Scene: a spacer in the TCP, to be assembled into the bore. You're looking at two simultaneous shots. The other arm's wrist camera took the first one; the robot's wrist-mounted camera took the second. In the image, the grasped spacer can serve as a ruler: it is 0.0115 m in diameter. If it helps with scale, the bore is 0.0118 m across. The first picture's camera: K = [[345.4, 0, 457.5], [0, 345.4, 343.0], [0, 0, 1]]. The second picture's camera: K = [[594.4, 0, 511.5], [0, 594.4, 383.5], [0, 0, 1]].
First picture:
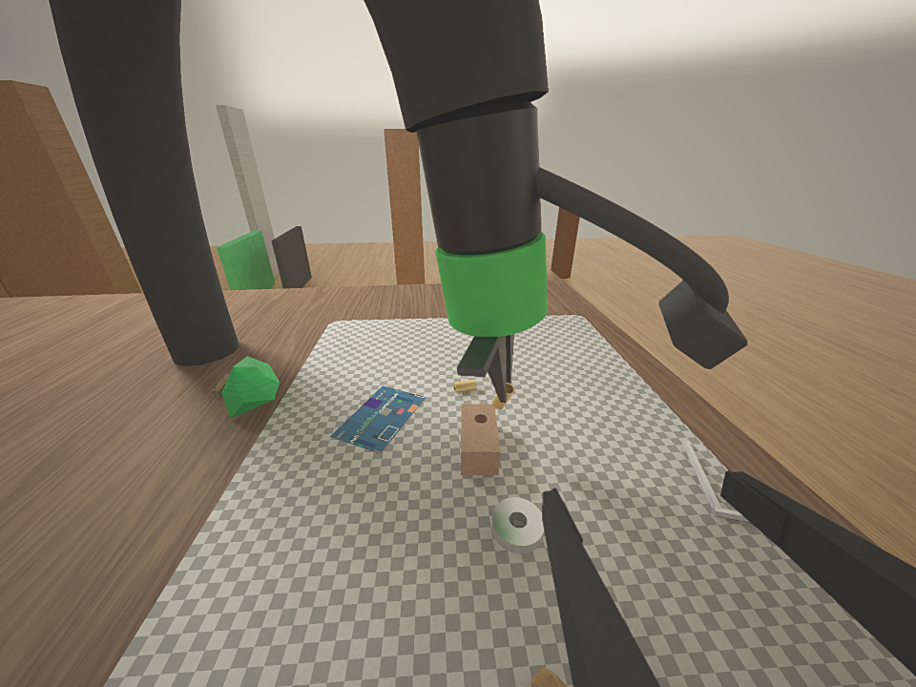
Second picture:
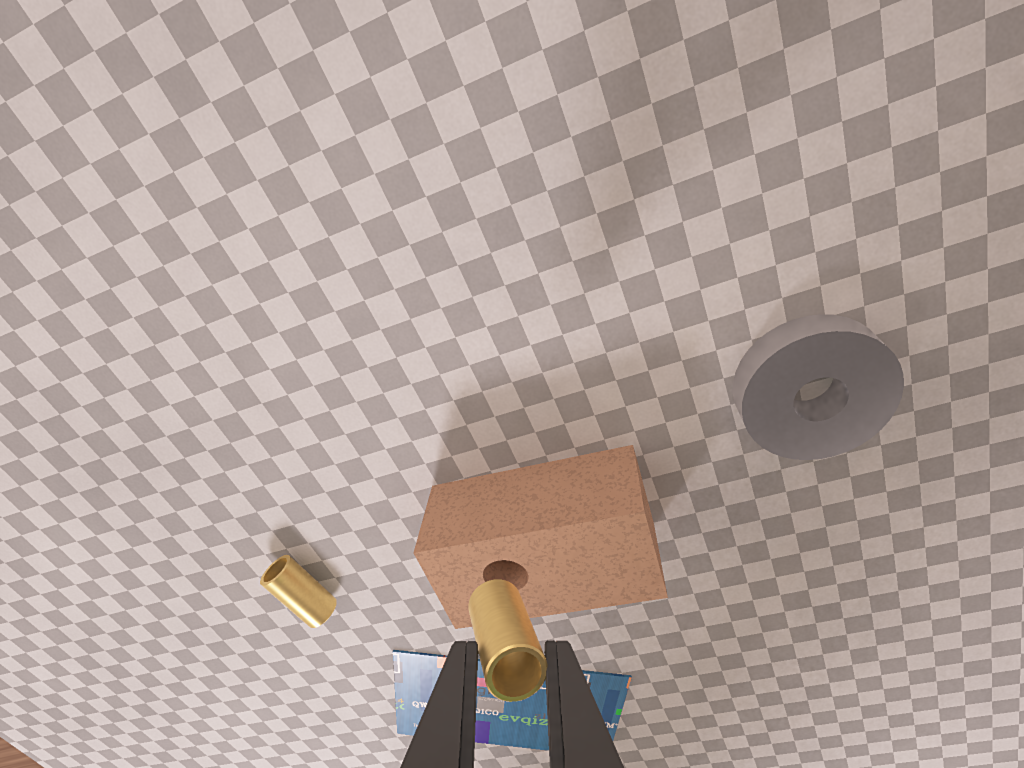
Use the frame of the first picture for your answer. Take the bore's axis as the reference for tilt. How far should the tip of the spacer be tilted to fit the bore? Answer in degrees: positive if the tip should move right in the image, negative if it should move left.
+16°
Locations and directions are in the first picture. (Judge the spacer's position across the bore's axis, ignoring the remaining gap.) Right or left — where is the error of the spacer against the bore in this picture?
Right
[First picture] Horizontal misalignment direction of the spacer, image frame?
right
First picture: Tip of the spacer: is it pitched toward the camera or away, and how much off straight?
Away, 20°
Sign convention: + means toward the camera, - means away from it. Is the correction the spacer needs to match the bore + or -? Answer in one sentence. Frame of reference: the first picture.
The correction is -.
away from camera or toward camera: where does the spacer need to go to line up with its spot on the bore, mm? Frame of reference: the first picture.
away from camera, 2.3 mm
